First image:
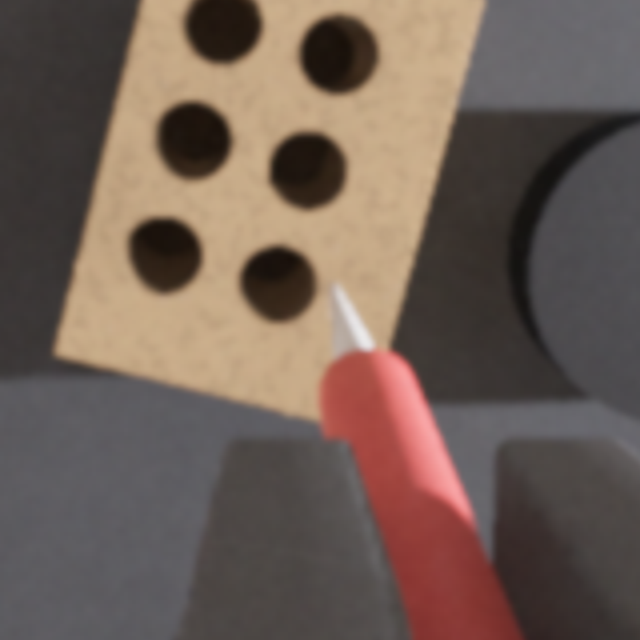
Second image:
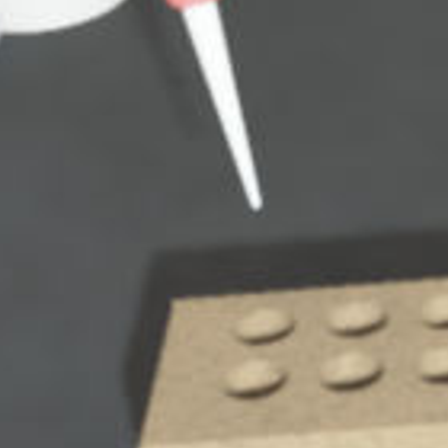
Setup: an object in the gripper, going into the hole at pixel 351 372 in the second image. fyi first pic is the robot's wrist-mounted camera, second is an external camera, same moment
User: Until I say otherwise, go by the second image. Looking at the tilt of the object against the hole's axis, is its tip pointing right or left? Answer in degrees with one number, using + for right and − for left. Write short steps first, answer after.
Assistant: Tip at (256, 204)
30 mm back along its center line: (214, 60)
If it were straight, that would be at (227, 57)
The difference has a component of 13.3 px left
At about 5.71 px/mm, that's 13.3 / 5.71 = 2.3 mm
Its rear end leans asin(2.3 / 30) = 4° that way, so its tip points right
Final answer: +4
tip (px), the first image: (333, 288)
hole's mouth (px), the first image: (307, 170)
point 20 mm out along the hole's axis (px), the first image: (316, 182)
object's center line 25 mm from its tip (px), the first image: (350, 343)
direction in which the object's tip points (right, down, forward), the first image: [0.01, -0.20, 0.98]
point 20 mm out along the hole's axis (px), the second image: (336, 287)
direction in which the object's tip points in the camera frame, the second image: [0.15, 0.78, 0.60]
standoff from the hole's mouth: 41.6 mm
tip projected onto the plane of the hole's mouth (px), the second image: (292, 388)
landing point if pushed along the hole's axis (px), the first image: (312, 244)
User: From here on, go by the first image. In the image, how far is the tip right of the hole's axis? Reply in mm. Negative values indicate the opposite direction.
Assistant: +0.8
